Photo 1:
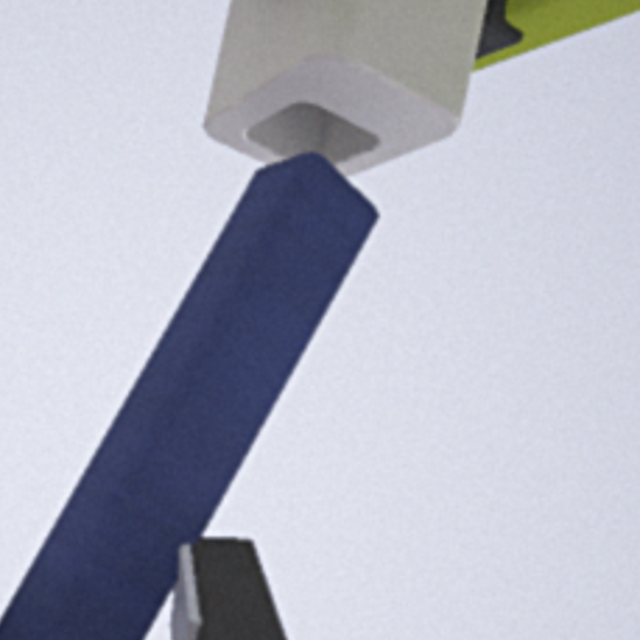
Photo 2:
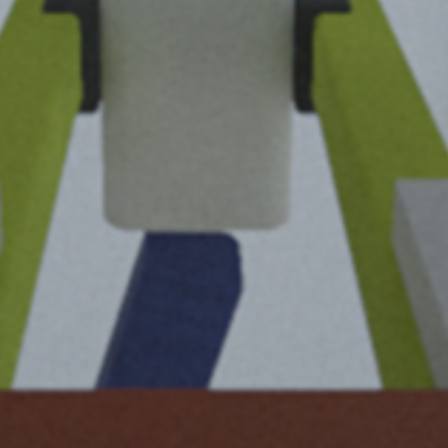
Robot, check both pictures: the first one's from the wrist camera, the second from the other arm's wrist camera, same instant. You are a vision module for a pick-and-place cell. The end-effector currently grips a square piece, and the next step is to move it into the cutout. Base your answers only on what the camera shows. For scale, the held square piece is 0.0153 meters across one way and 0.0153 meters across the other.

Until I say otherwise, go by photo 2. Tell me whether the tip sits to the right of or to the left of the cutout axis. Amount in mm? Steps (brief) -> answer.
Tip at (195, 249), cutout at (200, 172)
Gap along the axis ≈ 9.9 mm
Pushed straight in, it lands at (195, 188)
Its miss has a component of 4.6 px to the left
Scale that way ≈ 6.58 px/mm
Offset = 4.6 / 6.58 = 0.7 mm
So: left, 0.7 mm

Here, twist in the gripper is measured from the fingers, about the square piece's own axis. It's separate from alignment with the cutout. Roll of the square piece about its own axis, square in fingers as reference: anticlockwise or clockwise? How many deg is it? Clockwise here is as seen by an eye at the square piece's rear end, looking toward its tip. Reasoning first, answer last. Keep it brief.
Across its tip, its midline runs from (151, 238) to (239, 261)
Square in the fingers, that would run from (156, 227) to (235, 272)
So it's rolled about 27° clockwise
So: clockwise, 27°

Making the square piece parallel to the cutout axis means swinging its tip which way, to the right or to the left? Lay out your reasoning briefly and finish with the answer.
Tip at (195, 249)
20 mm back along its center line: (158, 359)
If it were straight, that would be at (195, 371)
The difference has a component of 37.2 px to the left
At about 6.49 px/mm, that's 37.2 / 6.49 = 5.7 mm
Its rear end leans asin(5.7 / 20) = 17° that way, so its tip points to the right
So: left

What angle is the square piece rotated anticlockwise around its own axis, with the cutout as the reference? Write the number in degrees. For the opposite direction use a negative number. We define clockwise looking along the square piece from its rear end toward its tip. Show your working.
Across its tip, its midline runs from (151, 238) to (239, 261)
Matched to the cutout, that would run from (151, 237) to (239, 261)
So it's rolled about 1° clockwise
So: -1

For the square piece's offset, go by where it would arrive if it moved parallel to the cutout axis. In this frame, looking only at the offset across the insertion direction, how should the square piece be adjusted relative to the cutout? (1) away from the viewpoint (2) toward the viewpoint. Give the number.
1

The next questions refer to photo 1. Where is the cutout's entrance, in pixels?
(310, 139)

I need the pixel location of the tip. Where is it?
(317, 190)

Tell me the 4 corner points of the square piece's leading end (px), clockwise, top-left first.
(256, 169), (317, 148), (382, 212), (318, 226)

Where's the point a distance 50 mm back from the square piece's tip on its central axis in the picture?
(149, 489)

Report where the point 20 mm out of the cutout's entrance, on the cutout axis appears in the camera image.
(282, 266)

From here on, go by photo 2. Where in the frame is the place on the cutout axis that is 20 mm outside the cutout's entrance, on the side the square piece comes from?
(200, 291)

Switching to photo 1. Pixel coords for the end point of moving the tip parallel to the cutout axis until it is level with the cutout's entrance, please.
(332, 124)
